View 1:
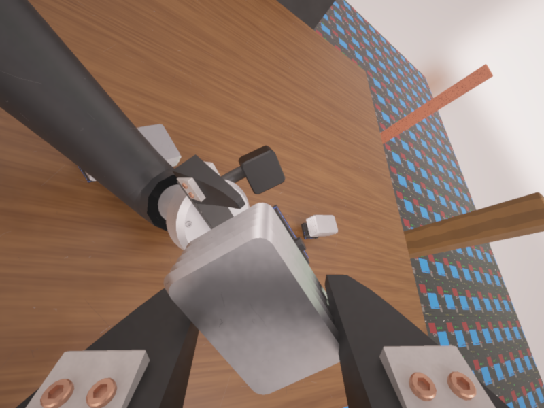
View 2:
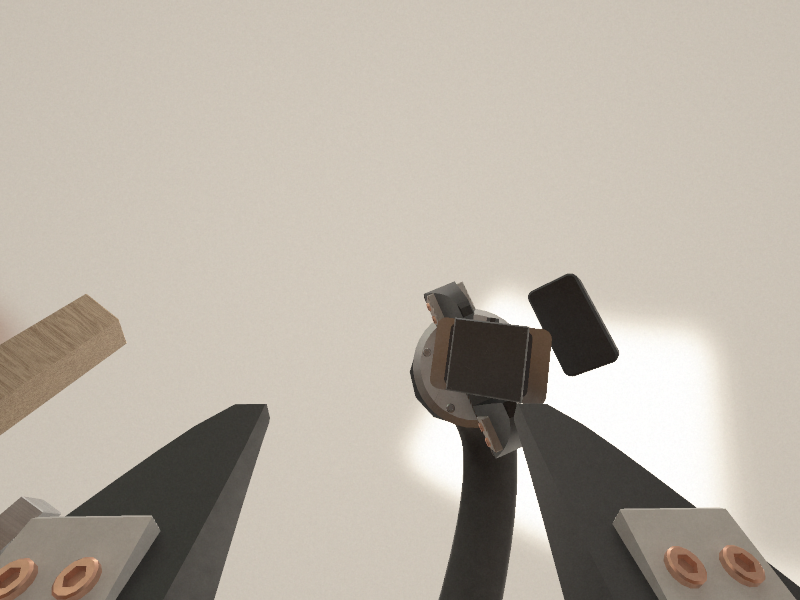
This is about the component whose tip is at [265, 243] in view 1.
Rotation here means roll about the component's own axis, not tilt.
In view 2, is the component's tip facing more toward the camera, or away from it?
Toward
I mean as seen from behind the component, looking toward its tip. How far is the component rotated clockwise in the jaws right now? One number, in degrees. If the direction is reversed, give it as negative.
-32
